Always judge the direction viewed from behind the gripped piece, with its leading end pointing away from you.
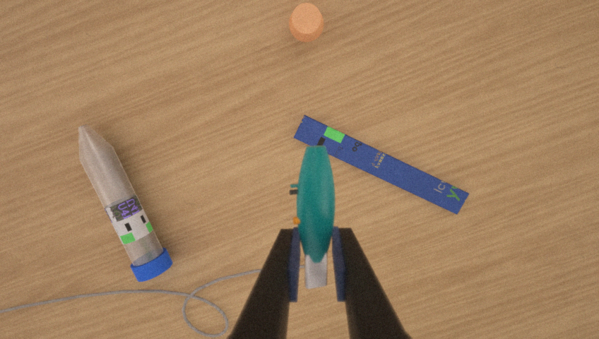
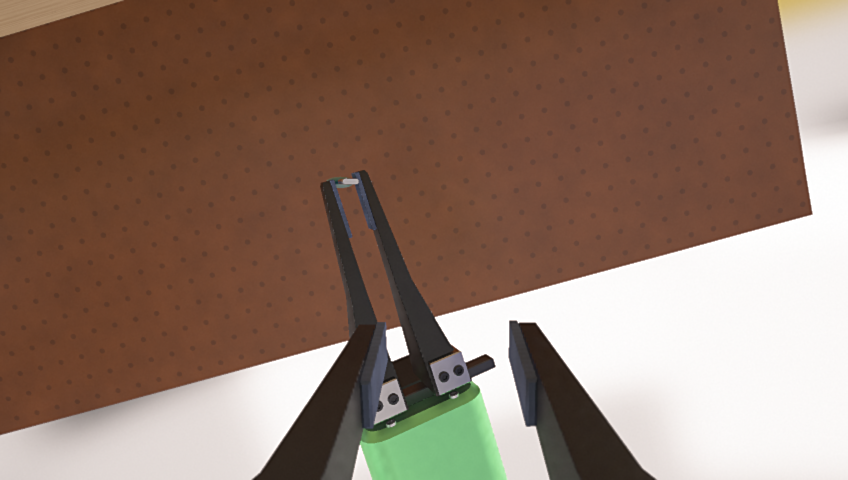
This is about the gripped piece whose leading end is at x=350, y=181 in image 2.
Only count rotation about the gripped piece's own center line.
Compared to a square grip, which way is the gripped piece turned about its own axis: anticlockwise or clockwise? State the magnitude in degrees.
anticlockwise, 18 deg

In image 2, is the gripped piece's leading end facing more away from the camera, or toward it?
toward

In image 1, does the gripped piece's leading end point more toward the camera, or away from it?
away

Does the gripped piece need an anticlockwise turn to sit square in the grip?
no
